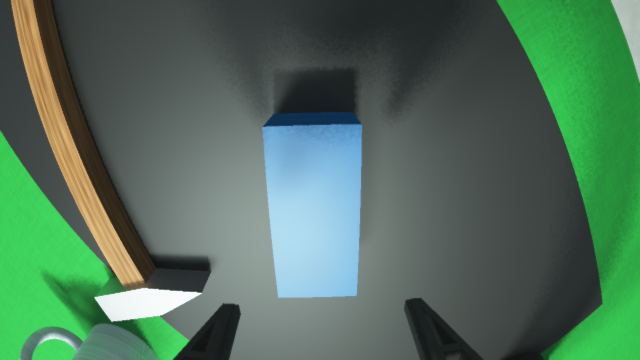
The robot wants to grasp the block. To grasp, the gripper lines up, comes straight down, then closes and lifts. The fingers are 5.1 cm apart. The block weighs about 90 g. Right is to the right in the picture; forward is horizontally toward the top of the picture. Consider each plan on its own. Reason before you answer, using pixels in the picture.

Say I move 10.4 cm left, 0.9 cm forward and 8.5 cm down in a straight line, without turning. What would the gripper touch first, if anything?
Path of the gripper's tip: (322, 309) to (138, 184)
Height above the table: 7.9 cm to -0.7 cm
After 11.1 cm, a finger hits the hammer at (102, 207).
Answer: The hammer

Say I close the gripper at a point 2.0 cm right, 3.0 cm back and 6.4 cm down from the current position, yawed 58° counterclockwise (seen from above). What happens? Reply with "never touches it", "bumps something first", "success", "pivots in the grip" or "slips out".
Open fingertips: (331, 300) and (386, 231)
Their height above the table: 1.5 cm
Way in: clear.
The fingers overlap it by 1.9 cm from their tips.
They meet a corner or a slope.
That's too steep for friction to hold.
Answer: slips out

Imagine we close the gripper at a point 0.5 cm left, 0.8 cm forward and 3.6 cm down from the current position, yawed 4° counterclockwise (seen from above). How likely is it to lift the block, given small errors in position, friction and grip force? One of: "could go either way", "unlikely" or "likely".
Open fingertips: (244, 233) and (373, 223)
Their height above the table: 4.2 cm
Way in: clear.
Between the pads: nothing. They close 0.9 cm short of it.
Answer: unlikely

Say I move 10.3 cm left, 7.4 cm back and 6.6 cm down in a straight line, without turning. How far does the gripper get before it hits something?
Path of the gripper's tip: (322, 309) to (158, 315)
Height above the table: 7.9 cm to 1.2 cm
After 12.6 cm, a finger hits the hammer at (132, 309).
Answer: About 12.6 cm

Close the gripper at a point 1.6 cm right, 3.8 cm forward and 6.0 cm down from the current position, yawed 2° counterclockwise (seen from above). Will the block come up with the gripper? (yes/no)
Open fingertips: (298, 143) and (415, 137)
Their height above the table: 1.8 cm
Way in: a finger hits the block at (296, 157).
Answer: no

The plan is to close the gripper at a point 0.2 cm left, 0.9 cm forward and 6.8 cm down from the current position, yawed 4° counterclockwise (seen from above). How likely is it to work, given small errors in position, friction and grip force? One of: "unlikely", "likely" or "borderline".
Open fingertips: (261, 201) and (367, 192)
Their height above the table: 1.0 cm
Way in: clear.
The fingers overlap it by 2.3 cm from their tips.
Width at the pads: 3.7 cm
Once gripped, the pads press on it head-on.
Weight: about 90 g
Center of mass: (314, 205), 0.2 cm horizontally from the middle of where it's gripped
The pads can hold that.
Answer: likely
